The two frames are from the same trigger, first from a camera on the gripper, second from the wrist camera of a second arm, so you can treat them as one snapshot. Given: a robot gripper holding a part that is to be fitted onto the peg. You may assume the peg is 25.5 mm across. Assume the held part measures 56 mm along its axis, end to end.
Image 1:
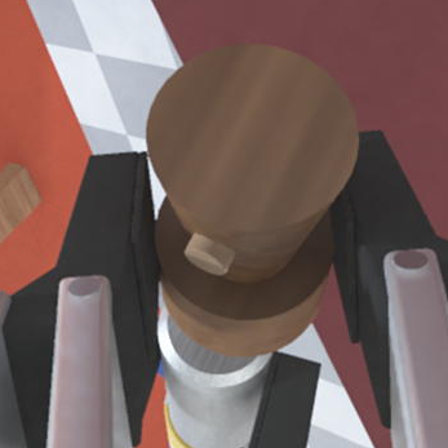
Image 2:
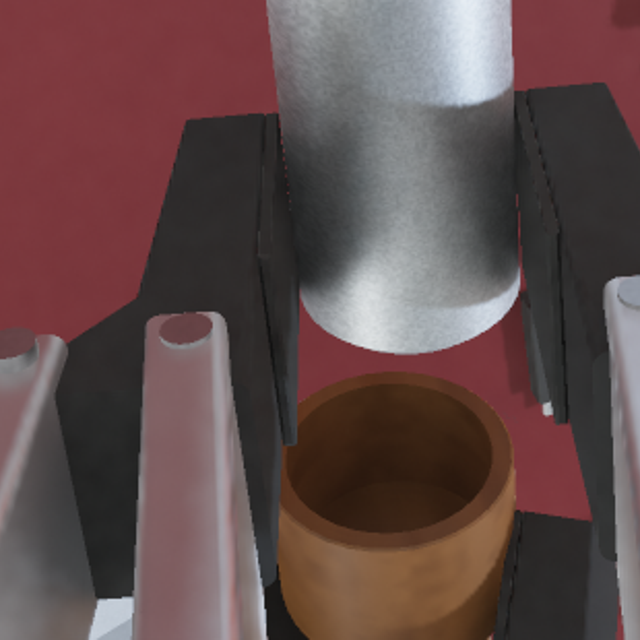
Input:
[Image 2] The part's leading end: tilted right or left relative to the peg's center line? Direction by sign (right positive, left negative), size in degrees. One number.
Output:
0
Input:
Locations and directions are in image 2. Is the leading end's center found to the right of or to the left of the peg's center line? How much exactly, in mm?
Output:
4.2 mm left
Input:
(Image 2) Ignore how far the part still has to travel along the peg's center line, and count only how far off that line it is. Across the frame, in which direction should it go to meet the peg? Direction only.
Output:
right
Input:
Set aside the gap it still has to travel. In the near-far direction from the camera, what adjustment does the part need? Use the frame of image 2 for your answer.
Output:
Move it nearer the camera.
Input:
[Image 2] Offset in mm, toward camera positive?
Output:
-1.7 mm
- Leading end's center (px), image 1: (242, 276)
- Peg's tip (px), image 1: (217, 324)
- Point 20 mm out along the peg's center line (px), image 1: (218, 290)
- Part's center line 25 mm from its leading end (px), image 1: (245, 222)
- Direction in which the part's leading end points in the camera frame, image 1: [0.02, 0.52, 0.85]
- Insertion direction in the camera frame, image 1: [0.02, 0.52, 0.85]
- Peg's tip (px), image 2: (410, 292)
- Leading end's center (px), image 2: (388, 454)
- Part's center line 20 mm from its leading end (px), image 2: (398, 567)
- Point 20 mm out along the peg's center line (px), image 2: (420, 421)
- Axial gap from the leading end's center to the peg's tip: 26.6 mm
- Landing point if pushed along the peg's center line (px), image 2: (373, 286)
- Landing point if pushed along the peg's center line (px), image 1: (238, 322)
